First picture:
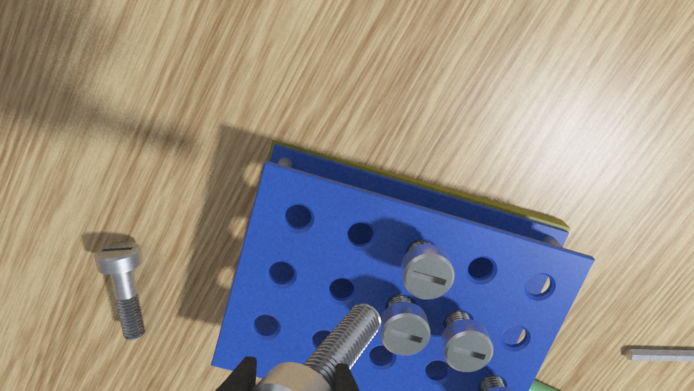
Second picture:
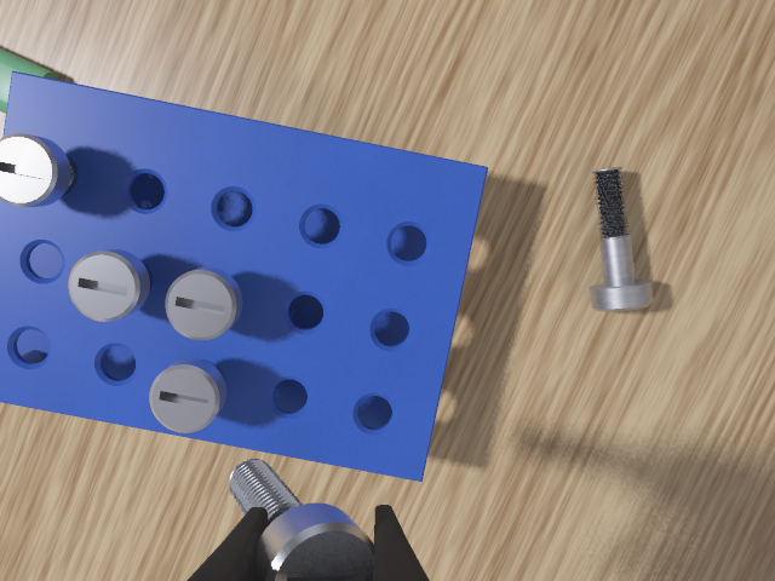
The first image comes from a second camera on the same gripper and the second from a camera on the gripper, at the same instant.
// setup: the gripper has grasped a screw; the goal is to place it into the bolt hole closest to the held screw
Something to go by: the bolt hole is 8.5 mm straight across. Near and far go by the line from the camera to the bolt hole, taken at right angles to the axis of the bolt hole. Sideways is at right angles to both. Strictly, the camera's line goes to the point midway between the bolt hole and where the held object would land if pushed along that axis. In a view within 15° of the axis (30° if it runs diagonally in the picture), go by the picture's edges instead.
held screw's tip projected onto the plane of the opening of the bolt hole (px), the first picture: [360, 232]
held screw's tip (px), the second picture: [251, 480]
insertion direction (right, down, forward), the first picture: [0.00, -0.33, 0.94]
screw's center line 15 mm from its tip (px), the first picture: [338, 352]
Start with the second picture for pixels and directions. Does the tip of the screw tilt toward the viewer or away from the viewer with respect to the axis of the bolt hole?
away
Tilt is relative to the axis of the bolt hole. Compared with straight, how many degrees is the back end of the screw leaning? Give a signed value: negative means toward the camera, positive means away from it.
-12°
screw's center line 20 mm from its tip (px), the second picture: [283, 525]
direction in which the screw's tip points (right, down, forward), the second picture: [-0.41, -0.09, 0.91]
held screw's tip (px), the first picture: [365, 318]
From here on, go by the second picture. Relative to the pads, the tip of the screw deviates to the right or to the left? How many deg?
24° left
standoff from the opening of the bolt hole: 50.4 mm
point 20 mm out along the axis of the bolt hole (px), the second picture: [276, 422]
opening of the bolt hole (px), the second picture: [289, 397]
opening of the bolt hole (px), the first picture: [360, 236]
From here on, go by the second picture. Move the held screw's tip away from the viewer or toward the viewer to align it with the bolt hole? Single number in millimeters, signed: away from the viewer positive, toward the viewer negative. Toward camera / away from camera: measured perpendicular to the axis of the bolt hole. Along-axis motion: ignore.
-0.9
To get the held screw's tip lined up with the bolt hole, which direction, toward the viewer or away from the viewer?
toward
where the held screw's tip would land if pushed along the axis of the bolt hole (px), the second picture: [289, 402]
